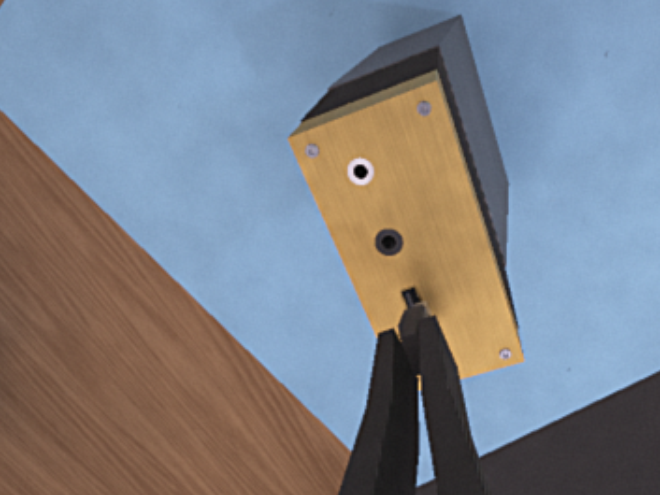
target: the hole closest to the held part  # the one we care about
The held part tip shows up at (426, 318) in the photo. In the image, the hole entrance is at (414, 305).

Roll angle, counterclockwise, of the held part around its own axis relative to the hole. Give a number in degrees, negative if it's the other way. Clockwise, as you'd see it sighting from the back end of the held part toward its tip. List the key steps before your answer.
Across its tip, its midline runs from (420, 320) to (433, 316)
Matched to the hole, that would run from (419, 320) to (433, 316)
So it's rolled about 1° counterclockwise
Answer: +1

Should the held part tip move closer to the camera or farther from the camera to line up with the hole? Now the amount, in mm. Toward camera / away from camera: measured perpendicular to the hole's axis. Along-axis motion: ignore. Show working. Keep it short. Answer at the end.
Tip at (426, 318), hole at (414, 305)
Gap along the axis ≈ 4.8 mm
Pushed straight in, it lands at (426, 312)
Its miss has a component of 6.0 px farther from the camera
Scale that way ≈ 2.7 px/mm
Offset = 6.0 / 2.7 = 2.2 mm
Answer: closer, 2.2 mm

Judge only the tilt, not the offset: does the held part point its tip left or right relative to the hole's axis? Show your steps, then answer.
Tip at (426, 318)
20 mm back along its center line: (419, 341)
If it were straight, that would be at (425, 350)
The difference has a component of 6.0 px left
At about 3.38 px/mm, that's 6.0 / 3.38 = 1.8 mm
Its back end leans asin(1.8 / 20) = 5° that way, so its tip points right
Answer: right

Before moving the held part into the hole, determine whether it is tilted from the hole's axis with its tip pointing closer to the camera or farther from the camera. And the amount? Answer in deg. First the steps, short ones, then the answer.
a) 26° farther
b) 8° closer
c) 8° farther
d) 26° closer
Tip at (426, 318)
20 mm back along its center line: (419, 341)
If it were straight, that would be at (425, 350)
The difference has a component of 8.0 px closer to the camera
At about 2.9 px/mm, that's 8.0 / 2.9 = 2.8 mm
Its back end leans asin(2.8 / 20) = 8° that way, so its tip points farther from the camera
Answer: c

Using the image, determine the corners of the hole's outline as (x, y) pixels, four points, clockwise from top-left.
(400, 291), (414, 287), (427, 318), (413, 322)

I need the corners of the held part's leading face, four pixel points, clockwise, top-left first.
(413, 304), (426, 300), (439, 333), (426, 337)

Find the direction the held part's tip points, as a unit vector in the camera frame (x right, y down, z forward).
[0.12, -0.41, 0.91]

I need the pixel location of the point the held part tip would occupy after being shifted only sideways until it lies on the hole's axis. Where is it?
(413, 312)
